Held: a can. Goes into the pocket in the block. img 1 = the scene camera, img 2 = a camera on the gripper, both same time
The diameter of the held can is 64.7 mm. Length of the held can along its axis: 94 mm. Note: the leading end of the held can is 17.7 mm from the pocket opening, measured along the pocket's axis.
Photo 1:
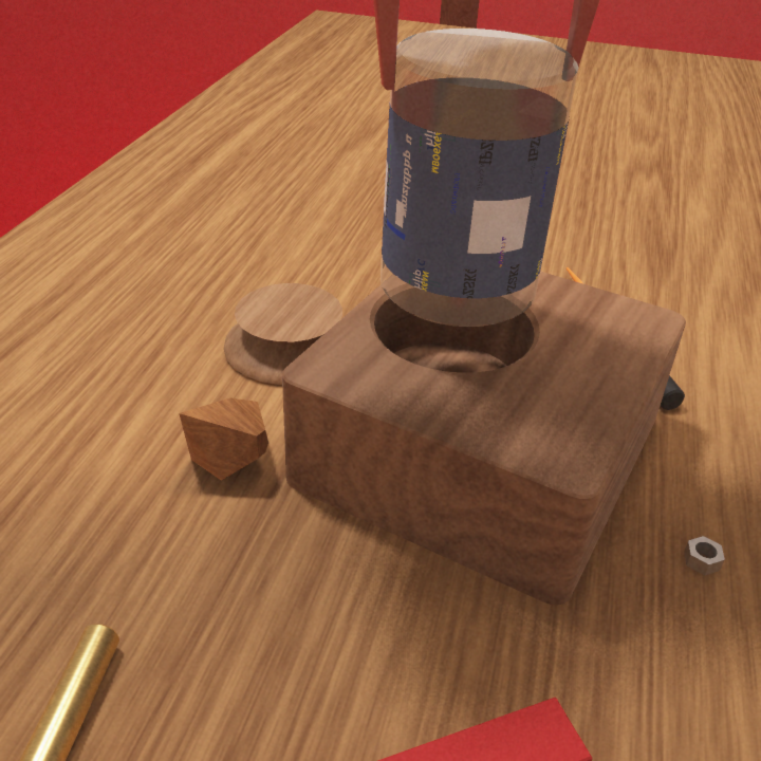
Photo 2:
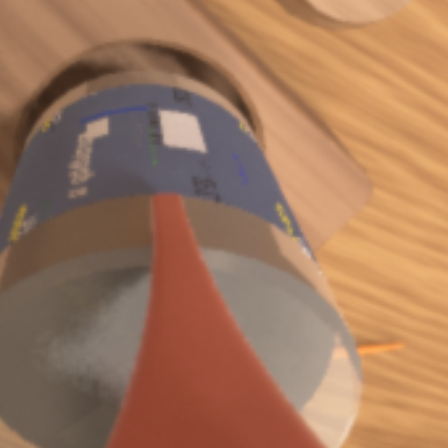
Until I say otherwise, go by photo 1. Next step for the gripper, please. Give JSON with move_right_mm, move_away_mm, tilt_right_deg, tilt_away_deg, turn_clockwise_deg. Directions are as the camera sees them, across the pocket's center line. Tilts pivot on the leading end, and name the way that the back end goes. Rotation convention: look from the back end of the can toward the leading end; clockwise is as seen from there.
{"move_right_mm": 0.3, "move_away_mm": 0.1, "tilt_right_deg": 0, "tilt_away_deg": 0, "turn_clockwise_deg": 0}
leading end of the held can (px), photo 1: (457, 286)
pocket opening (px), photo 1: (454, 321)
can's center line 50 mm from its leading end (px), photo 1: (471, 172)
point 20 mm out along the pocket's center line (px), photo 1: (458, 281)
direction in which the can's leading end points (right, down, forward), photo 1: [-0.05, 0.79, 0.61]
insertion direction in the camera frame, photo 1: [-0.04, 0.79, 0.61]
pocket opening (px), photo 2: (139, 159)
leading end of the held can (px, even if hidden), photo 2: (141, 183)
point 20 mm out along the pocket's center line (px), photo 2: (141, 188)
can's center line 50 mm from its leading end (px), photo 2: (147, 281)
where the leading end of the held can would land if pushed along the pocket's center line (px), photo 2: (139, 158)
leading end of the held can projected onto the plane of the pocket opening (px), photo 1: (453, 321)
